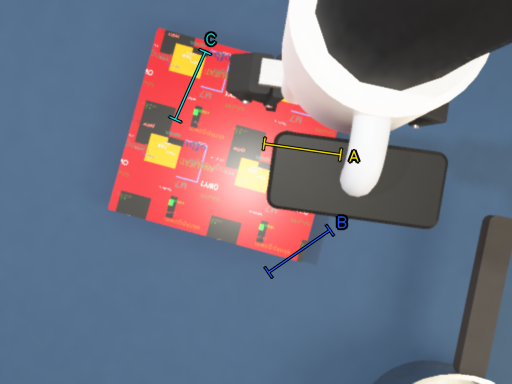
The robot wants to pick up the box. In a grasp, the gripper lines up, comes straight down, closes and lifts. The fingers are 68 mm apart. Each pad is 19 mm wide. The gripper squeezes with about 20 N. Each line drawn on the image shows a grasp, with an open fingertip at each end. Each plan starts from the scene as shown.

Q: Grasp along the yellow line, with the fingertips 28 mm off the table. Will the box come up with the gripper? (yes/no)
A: no

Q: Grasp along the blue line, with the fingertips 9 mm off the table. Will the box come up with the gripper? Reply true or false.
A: false
